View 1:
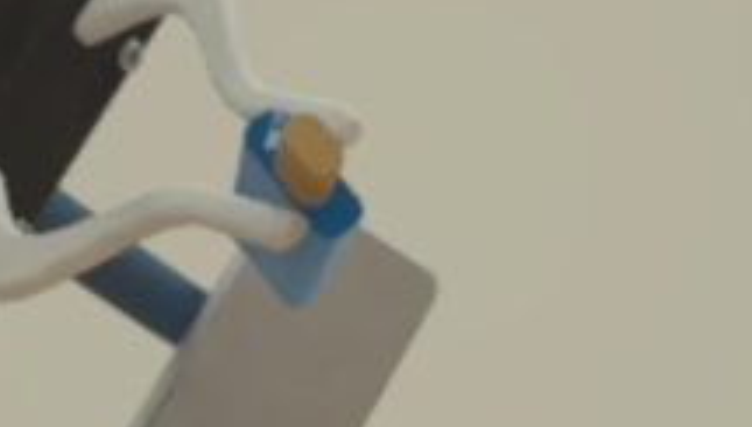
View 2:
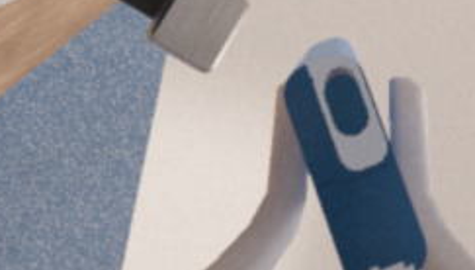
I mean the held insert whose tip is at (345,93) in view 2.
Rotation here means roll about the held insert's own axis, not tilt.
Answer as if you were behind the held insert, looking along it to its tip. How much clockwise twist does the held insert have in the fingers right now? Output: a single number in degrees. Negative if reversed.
-22
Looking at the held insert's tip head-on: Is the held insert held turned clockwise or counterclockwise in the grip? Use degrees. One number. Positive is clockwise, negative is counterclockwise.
22
